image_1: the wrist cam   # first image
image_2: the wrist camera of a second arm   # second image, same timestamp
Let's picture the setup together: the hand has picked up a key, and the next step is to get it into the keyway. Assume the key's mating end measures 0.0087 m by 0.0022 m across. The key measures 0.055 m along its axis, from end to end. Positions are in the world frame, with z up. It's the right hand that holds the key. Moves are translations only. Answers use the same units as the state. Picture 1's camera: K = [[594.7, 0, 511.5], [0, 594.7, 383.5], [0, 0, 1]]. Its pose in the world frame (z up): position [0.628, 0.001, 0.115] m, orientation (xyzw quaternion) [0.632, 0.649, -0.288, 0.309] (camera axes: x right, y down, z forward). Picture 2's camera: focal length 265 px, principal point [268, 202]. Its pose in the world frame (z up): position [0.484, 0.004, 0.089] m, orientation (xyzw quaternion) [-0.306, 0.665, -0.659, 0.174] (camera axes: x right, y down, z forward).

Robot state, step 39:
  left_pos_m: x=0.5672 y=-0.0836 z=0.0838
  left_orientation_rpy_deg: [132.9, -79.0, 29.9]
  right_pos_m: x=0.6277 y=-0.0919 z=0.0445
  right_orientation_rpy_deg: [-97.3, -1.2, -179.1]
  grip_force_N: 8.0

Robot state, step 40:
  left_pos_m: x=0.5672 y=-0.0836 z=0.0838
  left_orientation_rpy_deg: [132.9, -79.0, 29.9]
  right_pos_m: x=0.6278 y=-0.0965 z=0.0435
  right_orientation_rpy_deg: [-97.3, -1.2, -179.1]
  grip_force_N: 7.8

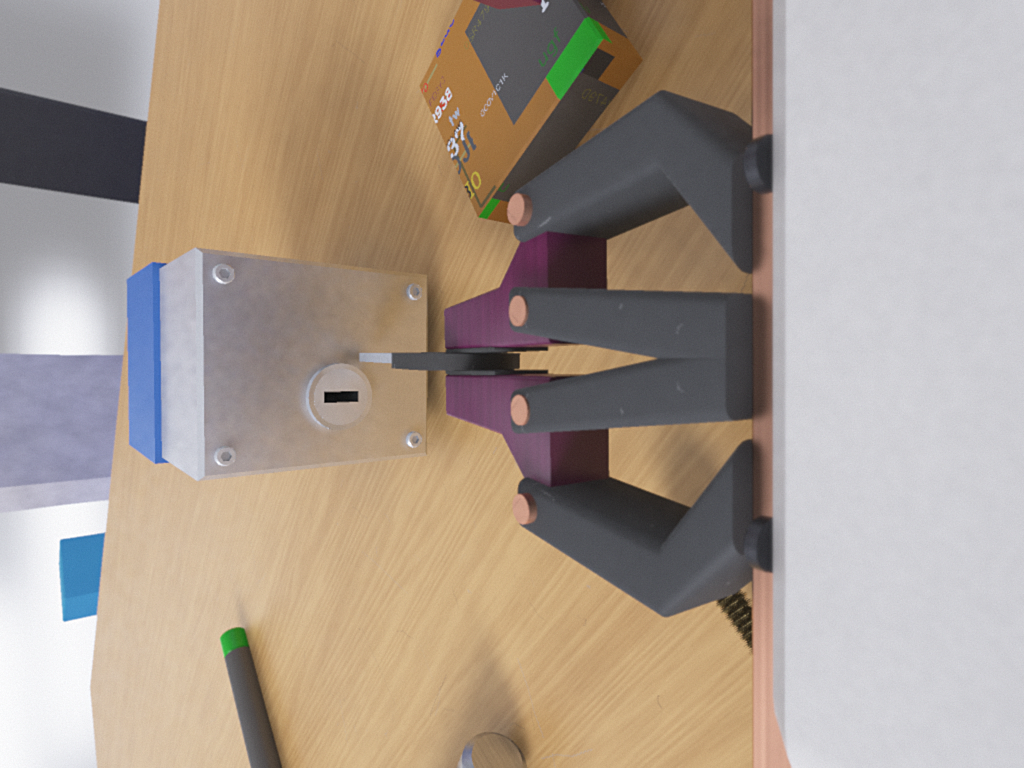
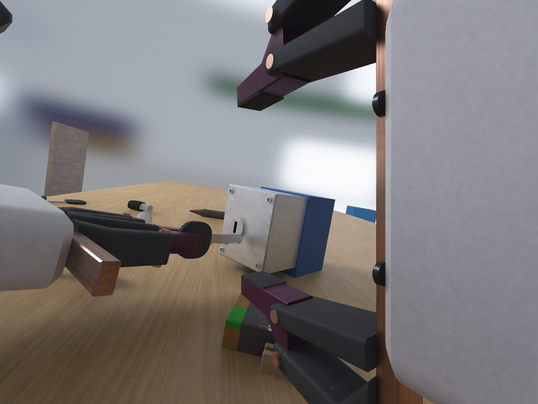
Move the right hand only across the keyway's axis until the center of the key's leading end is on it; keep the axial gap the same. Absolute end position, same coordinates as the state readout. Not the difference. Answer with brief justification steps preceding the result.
Now at x=0.6278 y=-0.0965 z=0.0435
Move by x=0.0105 y=0.0000 z=0.0075
x: 0.6278 + 0.0105 = 0.6383
y: -0.0965 + 0.0000 = -0.0965
z: 0.0435 + 0.0075 = 0.0510
Answer: x=0.6383 y=-0.0965 z=0.0510
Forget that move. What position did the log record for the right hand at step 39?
x=0.6277 y=-0.0919 z=0.0445
